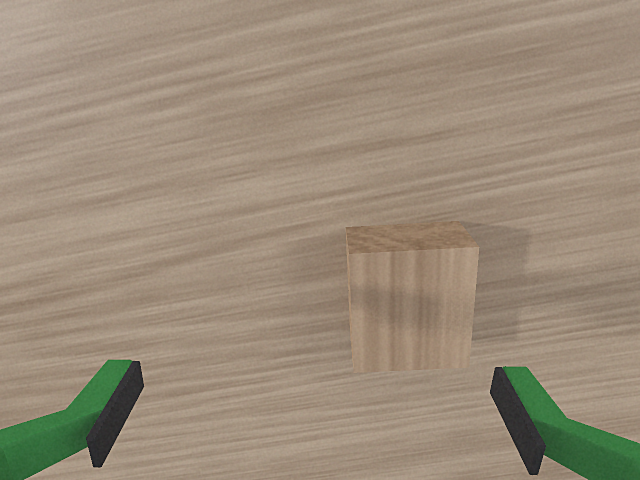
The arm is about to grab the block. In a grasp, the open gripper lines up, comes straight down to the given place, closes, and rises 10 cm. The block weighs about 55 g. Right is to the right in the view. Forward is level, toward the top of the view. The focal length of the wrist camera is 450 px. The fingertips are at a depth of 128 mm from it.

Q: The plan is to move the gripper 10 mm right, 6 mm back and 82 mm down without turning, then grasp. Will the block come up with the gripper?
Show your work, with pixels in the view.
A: Open fingertips: (232, 264) and (449, 268)
Their height above the table: 10 mm
Way in: a finger hits the block at (467, 280).
Answer: No.
